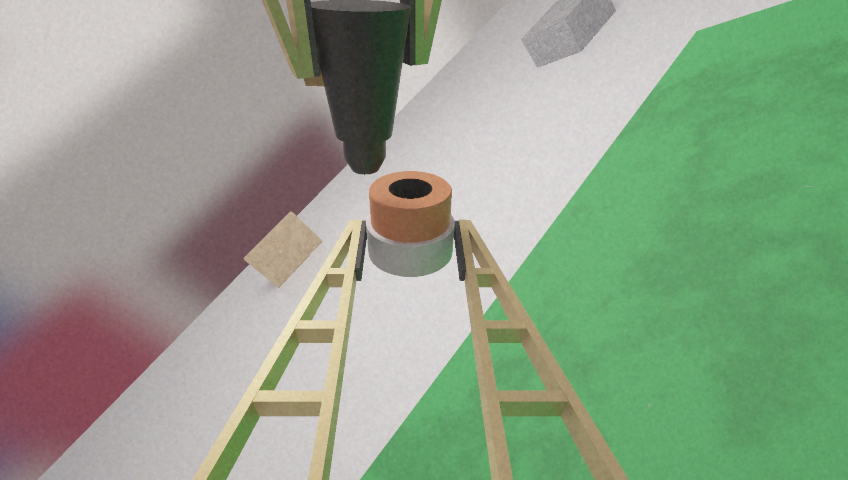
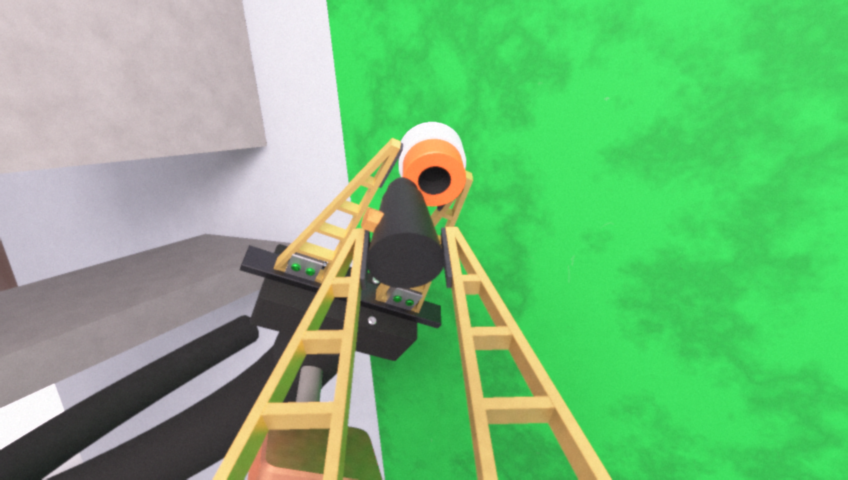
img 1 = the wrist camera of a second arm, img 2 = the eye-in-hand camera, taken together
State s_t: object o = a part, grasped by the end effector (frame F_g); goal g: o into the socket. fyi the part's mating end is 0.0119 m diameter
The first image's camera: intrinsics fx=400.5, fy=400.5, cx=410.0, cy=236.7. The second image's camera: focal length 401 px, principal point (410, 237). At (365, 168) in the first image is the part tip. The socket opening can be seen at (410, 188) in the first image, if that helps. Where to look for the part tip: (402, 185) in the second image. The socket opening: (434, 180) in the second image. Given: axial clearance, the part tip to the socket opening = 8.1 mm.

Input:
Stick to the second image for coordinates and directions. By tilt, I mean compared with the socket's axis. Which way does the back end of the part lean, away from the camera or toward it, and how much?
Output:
Away from the camera, 1.8 degrees.

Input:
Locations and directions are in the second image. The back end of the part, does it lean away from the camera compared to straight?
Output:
Yes

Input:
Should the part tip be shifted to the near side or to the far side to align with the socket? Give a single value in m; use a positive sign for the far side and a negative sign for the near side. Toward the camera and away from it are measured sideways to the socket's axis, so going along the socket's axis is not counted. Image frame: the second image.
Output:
+0.0041

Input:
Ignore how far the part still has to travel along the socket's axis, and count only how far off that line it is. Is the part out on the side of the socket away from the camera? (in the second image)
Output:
No

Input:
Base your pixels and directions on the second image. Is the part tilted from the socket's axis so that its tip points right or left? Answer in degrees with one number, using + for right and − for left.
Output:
-0.7
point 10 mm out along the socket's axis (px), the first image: (410, 157)
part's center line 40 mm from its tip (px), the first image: (358, 11)
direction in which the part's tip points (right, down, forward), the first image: [-0.03, 0.81, 0.58]
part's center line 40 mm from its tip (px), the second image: (405, 259)
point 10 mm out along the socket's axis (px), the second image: (436, 194)
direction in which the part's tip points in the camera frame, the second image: [-0.04, -0.66, 0.75]
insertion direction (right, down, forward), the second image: [-0.03, -0.64, 0.77]
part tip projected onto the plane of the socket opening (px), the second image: (401, 174)
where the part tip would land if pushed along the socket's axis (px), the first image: (367, 193)
